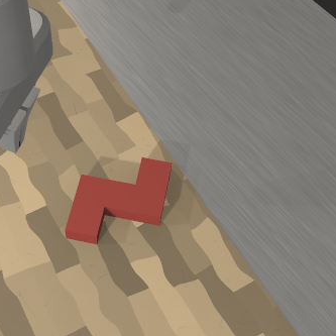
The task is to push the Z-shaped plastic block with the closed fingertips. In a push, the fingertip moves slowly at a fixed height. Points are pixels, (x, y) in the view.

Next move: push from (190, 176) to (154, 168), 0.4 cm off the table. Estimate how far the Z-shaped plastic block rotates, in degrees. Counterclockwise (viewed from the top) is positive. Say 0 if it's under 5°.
15

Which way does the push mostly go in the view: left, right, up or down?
left
